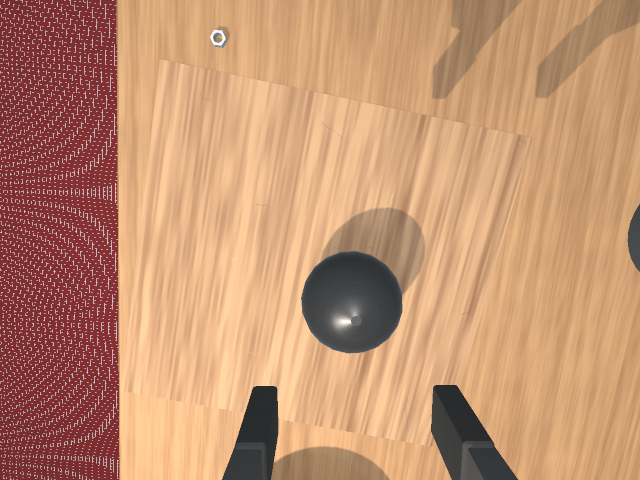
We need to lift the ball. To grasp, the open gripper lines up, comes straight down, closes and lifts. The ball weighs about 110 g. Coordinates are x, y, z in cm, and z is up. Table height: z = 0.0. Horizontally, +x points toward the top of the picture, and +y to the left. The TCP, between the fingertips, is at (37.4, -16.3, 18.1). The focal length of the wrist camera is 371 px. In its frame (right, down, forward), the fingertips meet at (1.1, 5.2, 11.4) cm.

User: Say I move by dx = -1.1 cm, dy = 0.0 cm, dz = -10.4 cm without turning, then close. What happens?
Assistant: The fingers miss it, and close on air.

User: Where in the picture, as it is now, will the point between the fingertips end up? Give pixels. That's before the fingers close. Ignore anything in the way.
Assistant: (338, 314)

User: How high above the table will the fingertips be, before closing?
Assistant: 7.7 cm
